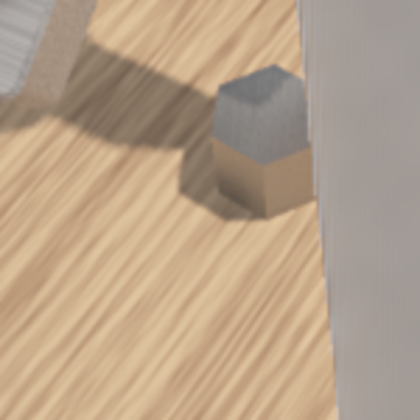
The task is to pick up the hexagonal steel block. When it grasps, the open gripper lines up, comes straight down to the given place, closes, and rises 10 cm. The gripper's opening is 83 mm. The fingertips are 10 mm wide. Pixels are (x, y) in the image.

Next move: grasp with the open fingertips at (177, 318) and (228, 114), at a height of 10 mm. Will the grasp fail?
Yes
